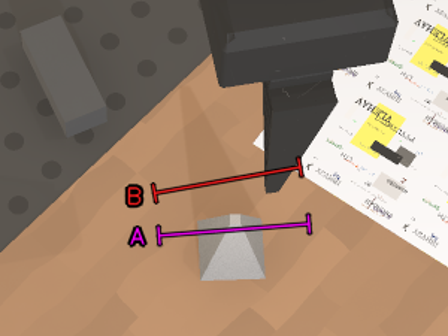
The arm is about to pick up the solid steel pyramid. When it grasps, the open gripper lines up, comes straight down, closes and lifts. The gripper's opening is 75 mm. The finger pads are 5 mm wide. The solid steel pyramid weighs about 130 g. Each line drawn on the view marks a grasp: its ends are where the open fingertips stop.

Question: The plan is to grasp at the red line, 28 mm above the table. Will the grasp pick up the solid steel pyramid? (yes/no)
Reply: no
